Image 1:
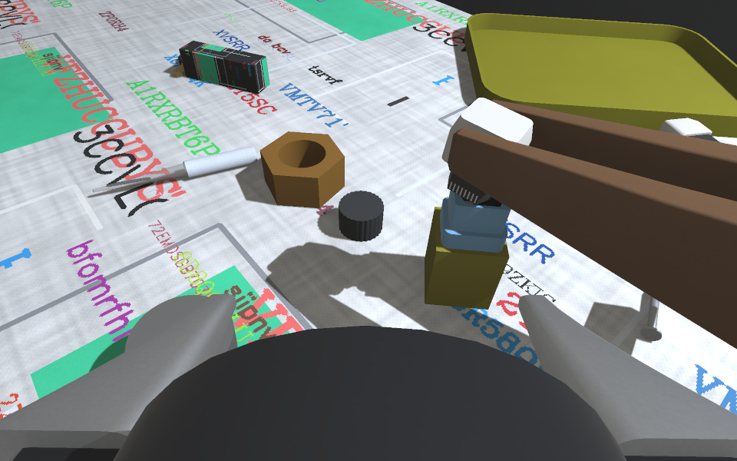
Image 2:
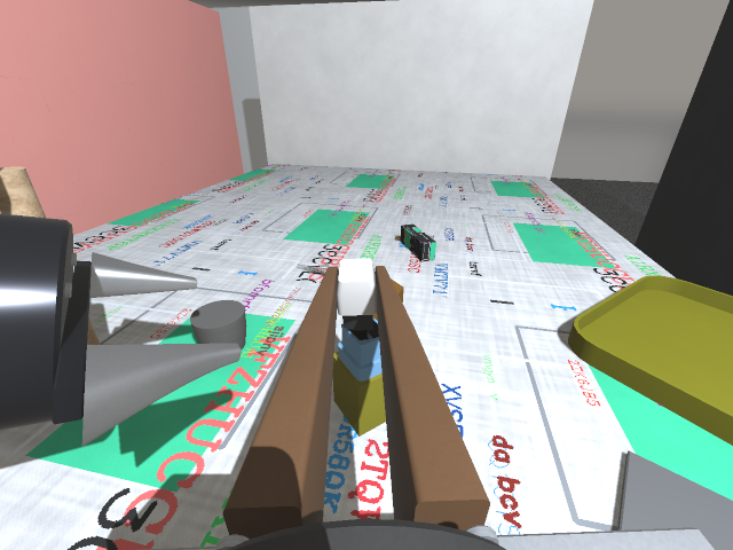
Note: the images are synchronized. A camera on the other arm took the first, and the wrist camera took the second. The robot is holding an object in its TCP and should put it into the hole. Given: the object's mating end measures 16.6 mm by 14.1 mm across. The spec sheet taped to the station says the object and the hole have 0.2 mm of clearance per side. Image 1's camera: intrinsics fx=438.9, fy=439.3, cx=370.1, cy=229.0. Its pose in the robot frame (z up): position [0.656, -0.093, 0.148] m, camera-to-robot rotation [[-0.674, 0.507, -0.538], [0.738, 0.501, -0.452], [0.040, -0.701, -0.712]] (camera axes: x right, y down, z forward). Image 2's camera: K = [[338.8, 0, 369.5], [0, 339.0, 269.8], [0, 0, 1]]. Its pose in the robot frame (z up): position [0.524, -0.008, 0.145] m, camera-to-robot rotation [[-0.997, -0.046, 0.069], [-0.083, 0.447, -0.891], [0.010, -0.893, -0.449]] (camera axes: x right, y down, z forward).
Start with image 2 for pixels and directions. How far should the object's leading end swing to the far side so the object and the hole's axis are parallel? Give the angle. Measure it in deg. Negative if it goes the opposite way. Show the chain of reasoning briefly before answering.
Leading end at (358, 319)
20 mm back along its center line: (356, 285)
If it were straight, that would be at (357, 283)
The difference has a component of 2.2 px to the near side
At about 1.05 px/mm, that's 2.2 / 1.05 = 2.1 mm
Its top leans asin(2.1 / 20) = 6° that way, so its leading end points to the far side
=> -6

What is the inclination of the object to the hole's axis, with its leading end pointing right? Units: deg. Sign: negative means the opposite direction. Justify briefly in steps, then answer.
Leading end at (358, 319)
20 mm back along its center line: (356, 285)
If it were straight, that would be at (357, 283)
The difference has a component of 1.2 px left
At about 2.16 px/mm, that's 1.2 / 2.16 = 0.6 mm
Its top leans asin(0.6 / 20) = 2° that way, so its leading end points right
=> 2

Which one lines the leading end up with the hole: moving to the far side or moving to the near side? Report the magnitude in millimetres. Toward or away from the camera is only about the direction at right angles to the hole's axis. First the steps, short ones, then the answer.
Image 2: leading end at (358, 319), hole at (365, 328)
Image 1: leading end at (470, 186), hole at (481, 191)
Let g be the gap along the axis, d the offset away from image 2's camera, and s the offset to the right in image 2
s ≈ -3.7 mm
In image 2 it looks 4.6 mm out along the axis: 0.8 g + 0.59 d + 0.01 s = 4.6
In image 1 it looks -4.1 mm across the axis (right is positive): -0.96 d + 0.28 s = -4.1
Solving: g = 3.4 mm, d = 3.2 mm
=> Near side, 3.2 mm

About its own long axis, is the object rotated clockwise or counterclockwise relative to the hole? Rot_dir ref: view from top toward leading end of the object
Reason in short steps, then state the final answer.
Across its leading end, its midline runs from (343, 319) to (372, 318)
Matched to the hole, that would run from (345, 324) to (370, 313)
So it's rolled about 31° clockwise
=> Clockwise
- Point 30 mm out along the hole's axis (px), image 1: (502, 119)
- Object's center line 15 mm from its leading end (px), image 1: (483, 153)
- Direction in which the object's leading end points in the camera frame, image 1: [-0.11, 0.64, 0.76]
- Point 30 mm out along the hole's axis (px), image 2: (365, 274)
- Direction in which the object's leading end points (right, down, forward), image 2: [0.01, 0.84, 0.54]
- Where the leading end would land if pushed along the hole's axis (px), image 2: (358, 324)
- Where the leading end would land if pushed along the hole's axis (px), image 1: (468, 193)
